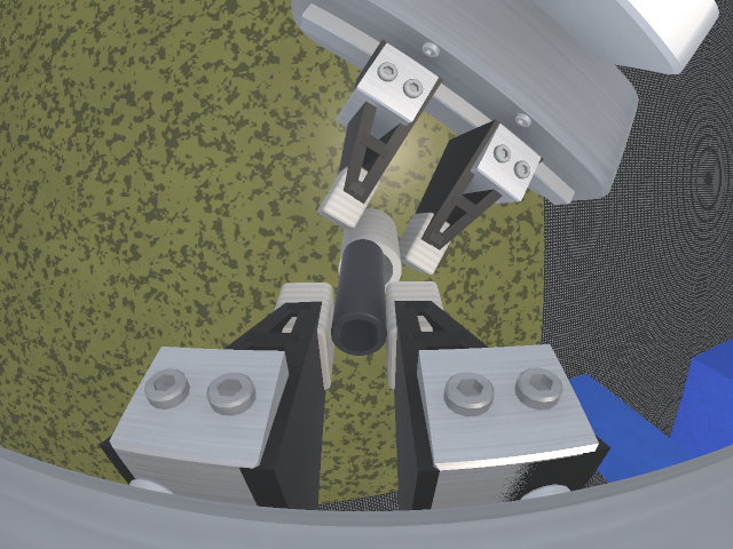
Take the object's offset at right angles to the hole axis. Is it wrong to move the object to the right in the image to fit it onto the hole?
No

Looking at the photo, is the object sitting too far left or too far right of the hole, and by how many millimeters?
Too far left, 1.9 mm

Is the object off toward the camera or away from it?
toward

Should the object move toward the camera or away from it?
away

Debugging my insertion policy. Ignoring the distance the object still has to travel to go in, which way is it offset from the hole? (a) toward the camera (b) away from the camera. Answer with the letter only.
a
